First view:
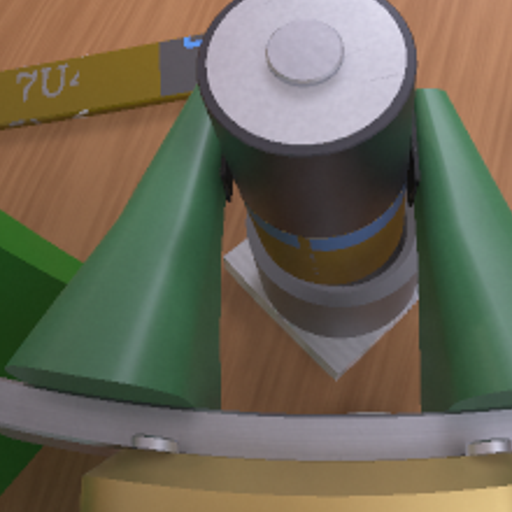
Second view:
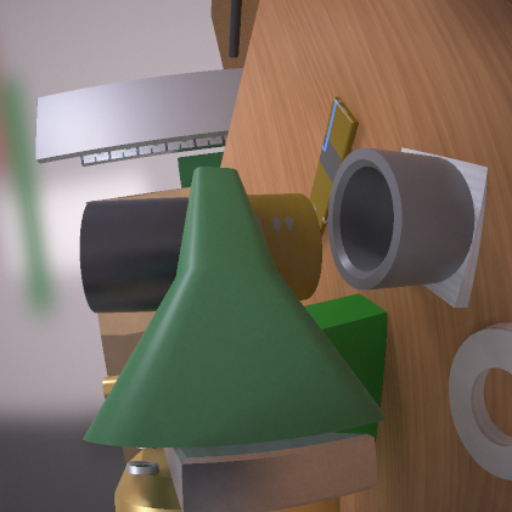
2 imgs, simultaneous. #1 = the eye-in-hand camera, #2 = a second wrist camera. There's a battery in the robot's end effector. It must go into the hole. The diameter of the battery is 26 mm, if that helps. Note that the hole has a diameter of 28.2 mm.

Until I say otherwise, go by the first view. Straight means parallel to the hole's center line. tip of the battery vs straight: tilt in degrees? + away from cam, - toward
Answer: +2°
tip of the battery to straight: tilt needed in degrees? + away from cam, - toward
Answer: -2°
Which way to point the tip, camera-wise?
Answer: Toward the camera.
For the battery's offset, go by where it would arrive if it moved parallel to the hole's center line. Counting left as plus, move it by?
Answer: -1.7 mm
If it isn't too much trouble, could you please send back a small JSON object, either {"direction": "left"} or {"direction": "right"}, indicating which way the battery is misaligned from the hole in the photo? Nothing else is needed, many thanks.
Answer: {"direction": "left"}
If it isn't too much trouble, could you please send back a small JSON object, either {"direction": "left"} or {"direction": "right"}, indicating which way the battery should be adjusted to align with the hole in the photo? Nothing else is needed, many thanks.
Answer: {"direction": "right"}
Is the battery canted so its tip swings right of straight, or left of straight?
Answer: Right
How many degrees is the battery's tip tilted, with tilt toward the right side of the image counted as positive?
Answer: 3°
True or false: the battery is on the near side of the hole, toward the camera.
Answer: True
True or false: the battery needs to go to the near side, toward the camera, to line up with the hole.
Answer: False
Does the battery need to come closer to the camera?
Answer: No.
